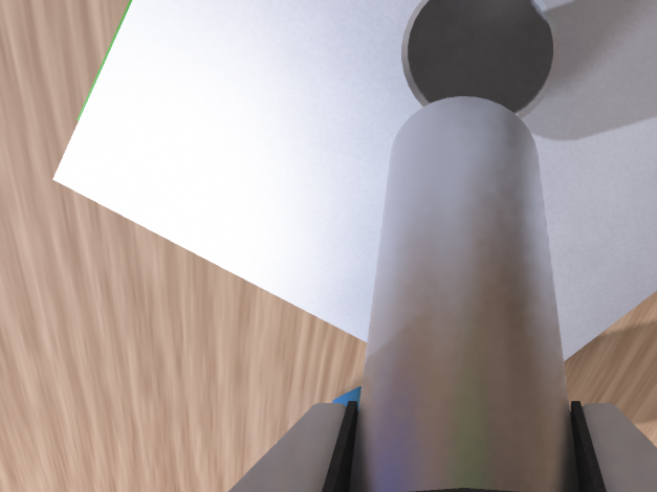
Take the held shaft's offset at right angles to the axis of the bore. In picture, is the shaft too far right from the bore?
No
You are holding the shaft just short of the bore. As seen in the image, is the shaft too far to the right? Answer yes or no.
No
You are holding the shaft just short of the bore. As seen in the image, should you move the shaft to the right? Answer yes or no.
Yes
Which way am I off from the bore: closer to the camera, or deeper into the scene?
Deeper into the scene.
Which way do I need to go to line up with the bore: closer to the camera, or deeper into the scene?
Closer to the camera.
